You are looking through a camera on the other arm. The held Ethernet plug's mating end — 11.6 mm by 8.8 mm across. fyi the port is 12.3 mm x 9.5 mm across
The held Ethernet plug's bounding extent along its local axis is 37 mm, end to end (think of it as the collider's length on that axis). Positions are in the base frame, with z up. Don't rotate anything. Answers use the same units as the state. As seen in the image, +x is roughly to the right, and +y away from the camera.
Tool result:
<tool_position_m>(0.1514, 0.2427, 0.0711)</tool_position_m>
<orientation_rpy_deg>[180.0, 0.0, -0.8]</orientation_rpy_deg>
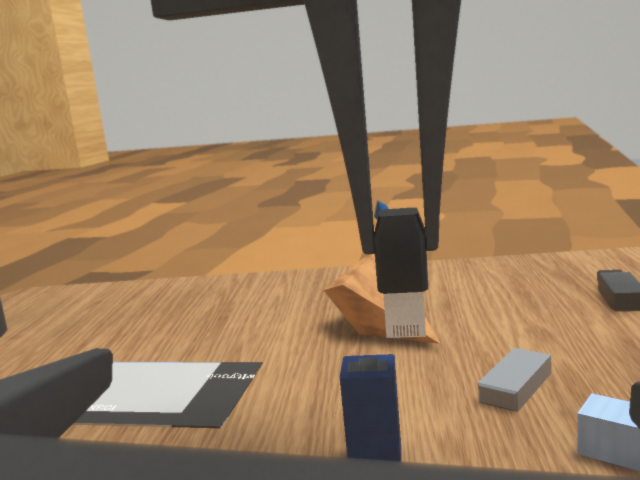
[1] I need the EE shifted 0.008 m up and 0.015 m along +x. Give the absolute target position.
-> (0.1664, 0.2427, 0.0791)

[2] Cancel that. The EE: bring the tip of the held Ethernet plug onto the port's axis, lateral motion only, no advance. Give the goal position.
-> (0.1389, 0.2445, 0.0711)
